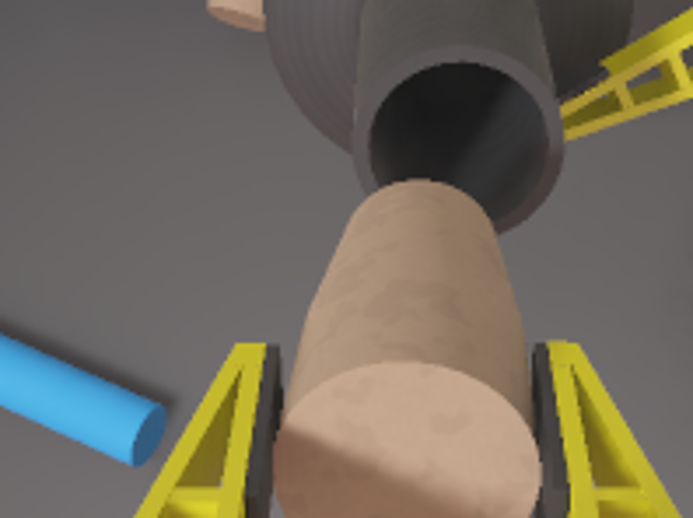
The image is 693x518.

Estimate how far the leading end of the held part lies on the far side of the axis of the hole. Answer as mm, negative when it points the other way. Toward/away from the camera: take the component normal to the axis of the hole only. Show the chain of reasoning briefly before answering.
Tip at [420, 249], hole at [458, 148]
Gap along the axis ≈ 21.2 mm
Pushed straight in, it lands at [418, 161]
Its miss has a component of 10.9 px to the far side
Scale that way ≈ 8.33 px/mm
Offset = 10.9 / 8.33 = 1.3 mm
Answer: 1.3

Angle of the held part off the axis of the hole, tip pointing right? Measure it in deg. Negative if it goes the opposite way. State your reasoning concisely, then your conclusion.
Tip at [420, 249]
30 mm back along its center line: [409, 421]
If it were straight, that would be at [423, 420]
The difference has a component of 14.6 px left
At about 12.25 px/mm, that's 14.6 / 12.25 = 1.2 mm
Its tail end leans asin(1.2 / 30) = 2° that way, so its tip points right
Answer: 2

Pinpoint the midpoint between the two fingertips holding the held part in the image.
[406, 373]

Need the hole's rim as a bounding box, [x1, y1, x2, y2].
[368, 62, 548, 228]

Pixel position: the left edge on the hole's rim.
[368, 153]

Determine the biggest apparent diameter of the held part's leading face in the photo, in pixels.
152 px

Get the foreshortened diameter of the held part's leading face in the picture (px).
135 px
